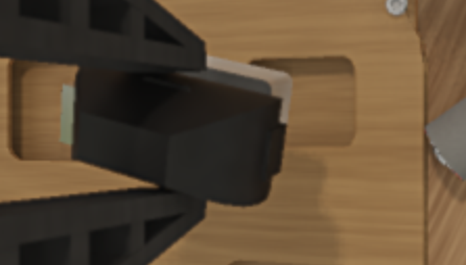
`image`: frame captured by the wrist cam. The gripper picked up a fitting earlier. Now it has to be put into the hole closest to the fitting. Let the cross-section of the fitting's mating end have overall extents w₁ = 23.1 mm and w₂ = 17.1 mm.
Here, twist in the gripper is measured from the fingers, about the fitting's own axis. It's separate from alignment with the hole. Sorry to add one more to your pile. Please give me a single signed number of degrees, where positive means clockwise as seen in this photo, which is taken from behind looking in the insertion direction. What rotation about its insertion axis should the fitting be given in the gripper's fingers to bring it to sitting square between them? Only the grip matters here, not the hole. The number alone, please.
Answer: -14
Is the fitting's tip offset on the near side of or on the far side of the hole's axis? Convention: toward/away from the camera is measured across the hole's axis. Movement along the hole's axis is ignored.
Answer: far side
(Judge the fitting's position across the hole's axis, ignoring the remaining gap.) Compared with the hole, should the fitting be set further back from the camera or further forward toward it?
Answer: Further forward
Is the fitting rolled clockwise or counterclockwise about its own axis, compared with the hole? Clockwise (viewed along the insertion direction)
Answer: clockwise
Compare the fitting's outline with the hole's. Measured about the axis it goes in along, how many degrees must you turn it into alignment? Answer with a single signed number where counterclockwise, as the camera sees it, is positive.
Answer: +13 degrees
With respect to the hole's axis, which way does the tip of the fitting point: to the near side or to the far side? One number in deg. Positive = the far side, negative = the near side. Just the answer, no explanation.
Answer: -5
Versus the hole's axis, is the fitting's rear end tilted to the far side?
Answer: yes
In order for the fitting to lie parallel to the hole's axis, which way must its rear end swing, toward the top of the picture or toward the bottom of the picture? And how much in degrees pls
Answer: up, 13 degrees
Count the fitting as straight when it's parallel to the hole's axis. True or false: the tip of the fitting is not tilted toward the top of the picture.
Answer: False
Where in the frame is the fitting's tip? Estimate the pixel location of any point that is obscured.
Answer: [236, 104]
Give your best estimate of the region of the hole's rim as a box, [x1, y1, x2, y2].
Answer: [243, 55, 354, 147]
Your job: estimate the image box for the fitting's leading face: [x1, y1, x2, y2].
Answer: [184, 52, 293, 157]
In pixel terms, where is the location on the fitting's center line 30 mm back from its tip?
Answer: [148, 138]
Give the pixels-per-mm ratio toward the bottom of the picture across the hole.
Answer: 4.4
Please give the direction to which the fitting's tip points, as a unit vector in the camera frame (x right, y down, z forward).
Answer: [0.43, -0.21, 0.88]
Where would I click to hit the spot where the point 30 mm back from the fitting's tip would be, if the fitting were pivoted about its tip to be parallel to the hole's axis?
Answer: [164, 98]
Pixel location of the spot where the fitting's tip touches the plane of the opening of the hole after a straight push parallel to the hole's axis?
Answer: [281, 108]
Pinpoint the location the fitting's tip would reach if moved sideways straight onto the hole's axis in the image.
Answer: [254, 97]
